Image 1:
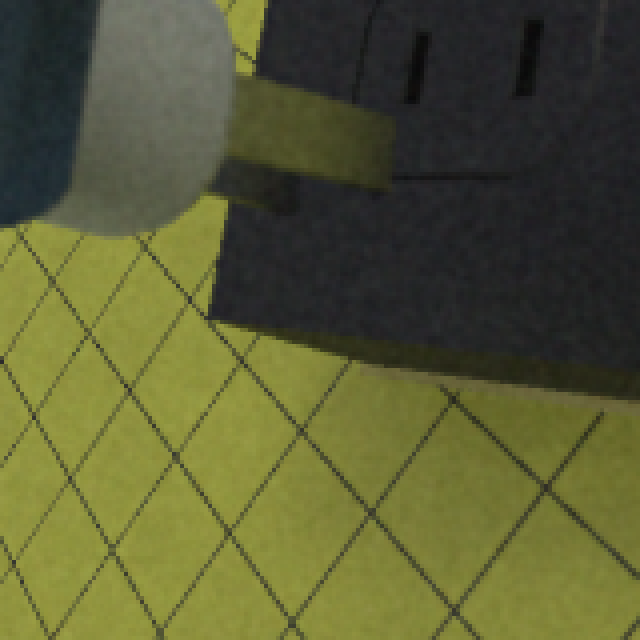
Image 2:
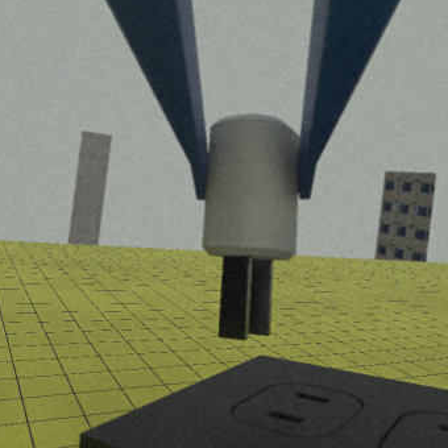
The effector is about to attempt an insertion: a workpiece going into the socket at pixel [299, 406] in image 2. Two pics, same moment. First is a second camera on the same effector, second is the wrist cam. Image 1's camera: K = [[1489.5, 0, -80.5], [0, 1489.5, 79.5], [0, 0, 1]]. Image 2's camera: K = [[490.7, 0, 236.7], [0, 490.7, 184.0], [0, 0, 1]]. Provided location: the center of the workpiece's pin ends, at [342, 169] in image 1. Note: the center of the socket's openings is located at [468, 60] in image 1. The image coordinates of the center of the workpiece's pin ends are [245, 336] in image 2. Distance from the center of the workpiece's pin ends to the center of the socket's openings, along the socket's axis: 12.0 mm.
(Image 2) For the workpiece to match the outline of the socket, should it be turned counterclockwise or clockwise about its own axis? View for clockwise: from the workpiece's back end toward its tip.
Clockwise

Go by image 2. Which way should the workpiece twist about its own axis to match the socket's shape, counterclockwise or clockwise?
Clockwise

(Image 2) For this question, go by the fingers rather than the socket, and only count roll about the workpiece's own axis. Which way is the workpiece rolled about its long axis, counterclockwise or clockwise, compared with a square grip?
Clockwise

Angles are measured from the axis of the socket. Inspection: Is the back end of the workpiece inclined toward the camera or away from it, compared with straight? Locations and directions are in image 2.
The back end is inclined 7° away from the camera.

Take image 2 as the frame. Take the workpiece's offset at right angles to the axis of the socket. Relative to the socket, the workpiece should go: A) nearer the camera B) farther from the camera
A

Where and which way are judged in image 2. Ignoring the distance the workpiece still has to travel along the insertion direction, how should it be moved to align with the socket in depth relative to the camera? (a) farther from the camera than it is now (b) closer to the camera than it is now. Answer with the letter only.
b

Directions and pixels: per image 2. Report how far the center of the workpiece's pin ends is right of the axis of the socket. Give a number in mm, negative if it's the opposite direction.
-11.6

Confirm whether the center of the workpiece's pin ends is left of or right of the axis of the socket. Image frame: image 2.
Left
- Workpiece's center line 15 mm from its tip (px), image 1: [192, 129]
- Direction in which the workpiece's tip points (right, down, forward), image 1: [0.91, 0.24, 0.33]
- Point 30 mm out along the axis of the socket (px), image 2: [300, 258]
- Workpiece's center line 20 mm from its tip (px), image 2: [249, 246]
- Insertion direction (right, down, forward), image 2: [-0.02, 1.00, -0.08]
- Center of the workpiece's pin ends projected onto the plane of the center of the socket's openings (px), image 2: [244, 392]
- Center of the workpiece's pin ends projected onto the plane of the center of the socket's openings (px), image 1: [441, 204]
